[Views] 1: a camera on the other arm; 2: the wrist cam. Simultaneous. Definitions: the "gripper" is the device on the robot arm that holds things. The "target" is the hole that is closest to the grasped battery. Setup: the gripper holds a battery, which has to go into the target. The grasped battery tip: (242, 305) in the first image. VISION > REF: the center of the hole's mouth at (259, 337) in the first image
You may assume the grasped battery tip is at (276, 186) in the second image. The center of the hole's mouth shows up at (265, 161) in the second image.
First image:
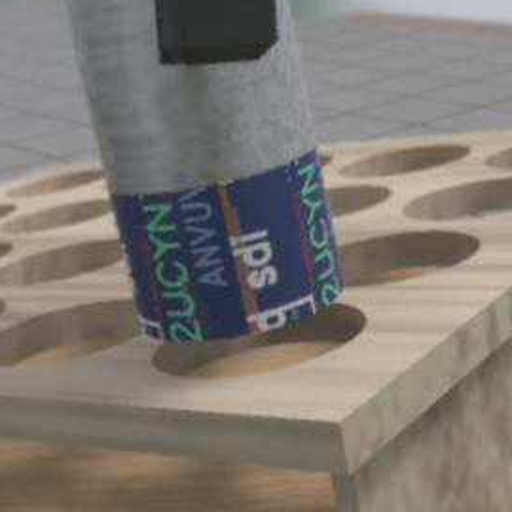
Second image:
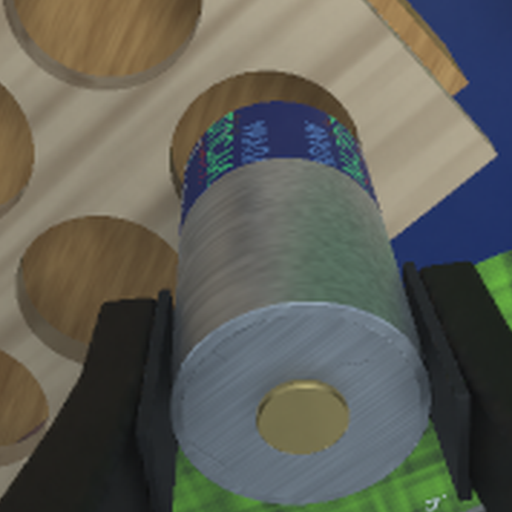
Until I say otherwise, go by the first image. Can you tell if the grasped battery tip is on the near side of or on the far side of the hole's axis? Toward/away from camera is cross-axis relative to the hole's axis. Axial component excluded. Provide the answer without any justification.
near side

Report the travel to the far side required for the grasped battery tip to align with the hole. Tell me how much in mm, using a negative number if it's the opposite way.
1.6
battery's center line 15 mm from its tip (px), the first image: (217, 190)
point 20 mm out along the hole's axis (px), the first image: (228, 185)
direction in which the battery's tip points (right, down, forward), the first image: [0.20, 0.95, 0.23]
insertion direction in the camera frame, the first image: [0.19, 0.96, 0.21]
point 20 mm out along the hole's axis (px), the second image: (269, 226)
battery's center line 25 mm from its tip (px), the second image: (286, 280)
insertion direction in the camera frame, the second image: [-0.06, -0.35, 0.93]
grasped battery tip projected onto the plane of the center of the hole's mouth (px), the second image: (274, 171)
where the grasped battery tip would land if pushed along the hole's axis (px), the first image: (250, 342)
